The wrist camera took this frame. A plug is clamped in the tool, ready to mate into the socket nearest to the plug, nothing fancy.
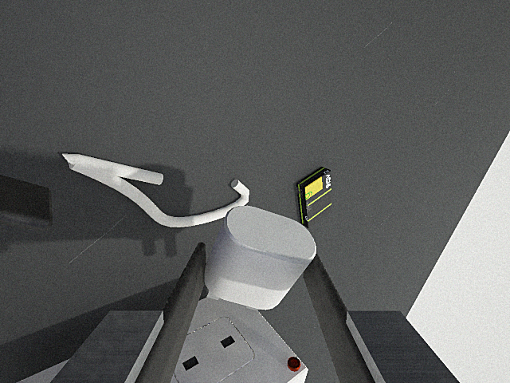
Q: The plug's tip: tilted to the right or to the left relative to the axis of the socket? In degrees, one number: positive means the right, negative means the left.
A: -13
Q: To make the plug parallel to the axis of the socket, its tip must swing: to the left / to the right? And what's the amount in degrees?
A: Right, 13°
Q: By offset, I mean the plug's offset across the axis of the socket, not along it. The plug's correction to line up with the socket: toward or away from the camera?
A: Toward
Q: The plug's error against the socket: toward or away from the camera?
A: Away
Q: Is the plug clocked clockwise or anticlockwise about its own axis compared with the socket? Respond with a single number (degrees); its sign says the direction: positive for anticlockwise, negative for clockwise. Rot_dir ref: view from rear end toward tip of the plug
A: -39
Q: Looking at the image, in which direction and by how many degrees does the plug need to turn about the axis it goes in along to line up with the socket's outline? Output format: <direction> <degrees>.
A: counterclockwise 39
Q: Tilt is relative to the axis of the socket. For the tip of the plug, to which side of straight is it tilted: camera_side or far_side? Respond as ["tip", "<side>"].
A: ["tip", "far_side"]
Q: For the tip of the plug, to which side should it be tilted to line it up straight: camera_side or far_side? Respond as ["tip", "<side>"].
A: ["tip", "camera_side"]
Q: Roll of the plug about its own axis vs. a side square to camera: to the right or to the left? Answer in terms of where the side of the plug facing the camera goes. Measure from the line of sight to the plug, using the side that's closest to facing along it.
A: Right
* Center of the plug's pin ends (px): [232, 301]
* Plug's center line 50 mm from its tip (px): [265, 242]
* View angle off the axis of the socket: 34°
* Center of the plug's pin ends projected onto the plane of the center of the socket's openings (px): [229, 332]
